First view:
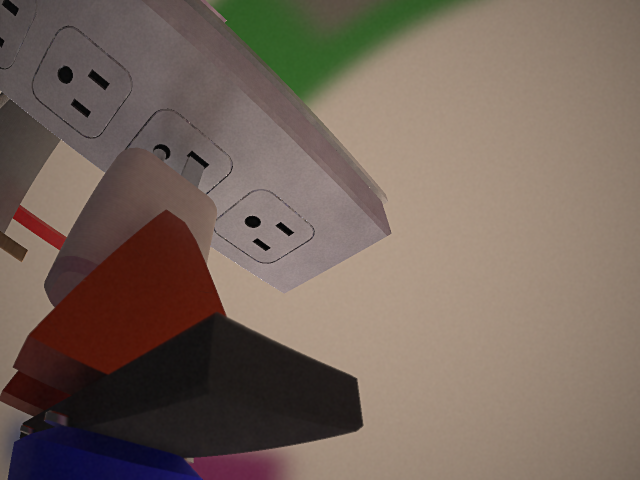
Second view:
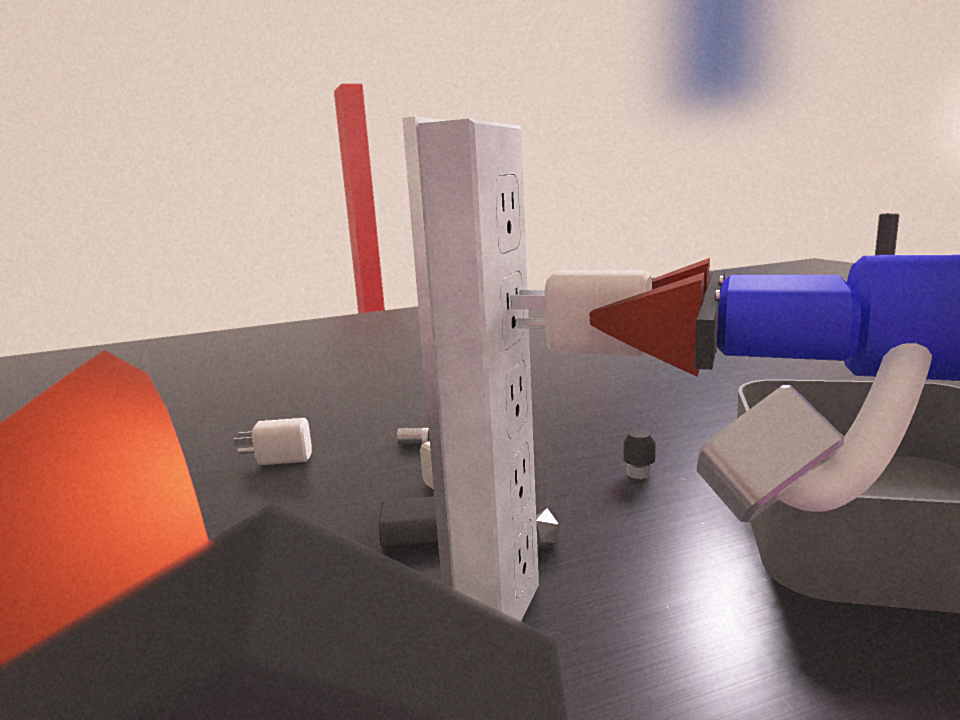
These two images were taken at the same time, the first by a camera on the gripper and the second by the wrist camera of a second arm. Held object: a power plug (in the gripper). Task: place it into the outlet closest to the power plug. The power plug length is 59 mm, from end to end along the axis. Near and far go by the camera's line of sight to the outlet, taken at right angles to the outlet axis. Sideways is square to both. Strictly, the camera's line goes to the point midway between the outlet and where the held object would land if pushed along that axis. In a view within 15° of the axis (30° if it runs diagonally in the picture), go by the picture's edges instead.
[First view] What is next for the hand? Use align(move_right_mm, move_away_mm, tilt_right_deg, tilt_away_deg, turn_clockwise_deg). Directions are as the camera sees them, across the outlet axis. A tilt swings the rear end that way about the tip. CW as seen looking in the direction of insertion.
align(0.3, -0.1, 0, 0, 0)
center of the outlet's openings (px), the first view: (175, 162)
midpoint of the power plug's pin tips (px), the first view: (173, 164)
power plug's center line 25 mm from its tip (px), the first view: (151, 214)
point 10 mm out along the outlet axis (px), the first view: (167, 180)
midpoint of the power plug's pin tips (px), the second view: (516, 310)
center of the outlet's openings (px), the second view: (512, 309)
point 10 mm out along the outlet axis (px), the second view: (534, 310)
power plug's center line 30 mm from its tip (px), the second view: (581, 311)
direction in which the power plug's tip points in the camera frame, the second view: [-0.93, -0.05, 0.37]
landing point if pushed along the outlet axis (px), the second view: (513, 310)
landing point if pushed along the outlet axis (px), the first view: (174, 162)
